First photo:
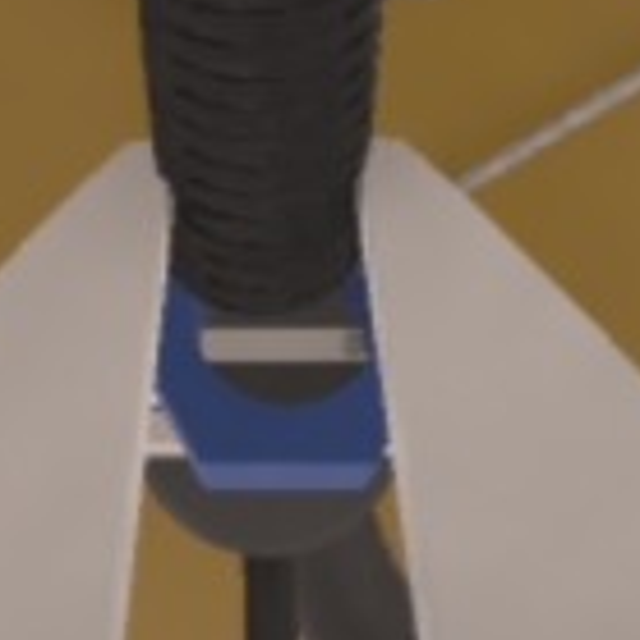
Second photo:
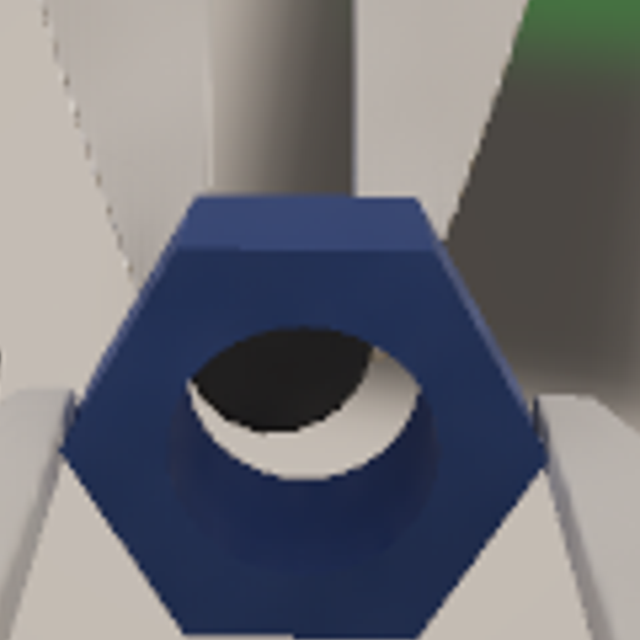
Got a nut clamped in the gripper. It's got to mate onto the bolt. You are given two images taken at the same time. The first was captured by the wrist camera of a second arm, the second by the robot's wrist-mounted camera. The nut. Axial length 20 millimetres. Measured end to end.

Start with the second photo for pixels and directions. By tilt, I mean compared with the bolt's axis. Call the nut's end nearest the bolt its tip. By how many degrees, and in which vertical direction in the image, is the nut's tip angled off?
18° up
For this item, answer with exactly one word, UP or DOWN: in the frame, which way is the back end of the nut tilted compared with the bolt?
DOWN
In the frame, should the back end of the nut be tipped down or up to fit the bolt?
up
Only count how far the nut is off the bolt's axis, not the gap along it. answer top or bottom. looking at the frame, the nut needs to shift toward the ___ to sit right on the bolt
top
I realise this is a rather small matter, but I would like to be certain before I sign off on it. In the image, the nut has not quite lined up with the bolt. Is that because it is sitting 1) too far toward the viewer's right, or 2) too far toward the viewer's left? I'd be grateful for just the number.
1
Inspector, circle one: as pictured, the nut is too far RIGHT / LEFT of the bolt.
Right
